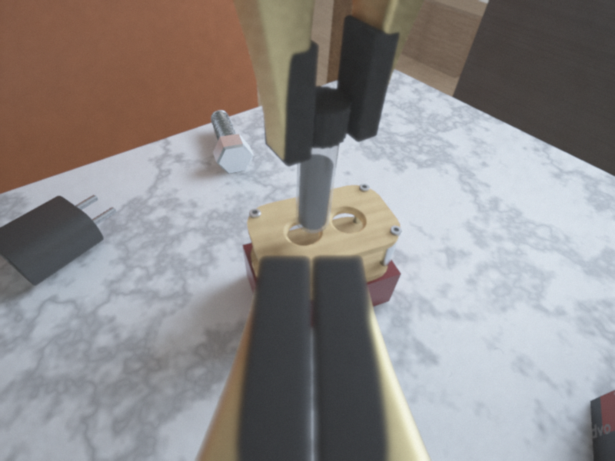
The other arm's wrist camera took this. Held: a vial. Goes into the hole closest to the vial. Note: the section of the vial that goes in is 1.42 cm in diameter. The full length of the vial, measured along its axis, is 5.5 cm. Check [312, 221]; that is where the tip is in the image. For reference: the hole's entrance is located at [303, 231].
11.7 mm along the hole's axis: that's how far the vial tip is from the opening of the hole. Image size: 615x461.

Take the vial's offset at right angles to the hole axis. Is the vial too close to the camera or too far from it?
Too close
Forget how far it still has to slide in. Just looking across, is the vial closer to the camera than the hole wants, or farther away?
closer
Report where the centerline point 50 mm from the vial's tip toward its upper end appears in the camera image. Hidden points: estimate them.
[321, 113]
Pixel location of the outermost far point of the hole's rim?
[304, 219]
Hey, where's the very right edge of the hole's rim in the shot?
[319, 232]
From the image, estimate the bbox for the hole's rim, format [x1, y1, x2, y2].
[286, 219, 320, 243]
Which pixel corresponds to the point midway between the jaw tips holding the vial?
[322, 139]
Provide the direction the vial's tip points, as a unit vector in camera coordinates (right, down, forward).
[-0.05, 0.66, 0.75]
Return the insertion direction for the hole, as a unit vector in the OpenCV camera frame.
[-0.05, 0.66, 0.75]
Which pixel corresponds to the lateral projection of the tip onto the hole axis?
[304, 213]
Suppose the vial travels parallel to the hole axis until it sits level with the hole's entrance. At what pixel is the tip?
[310, 239]
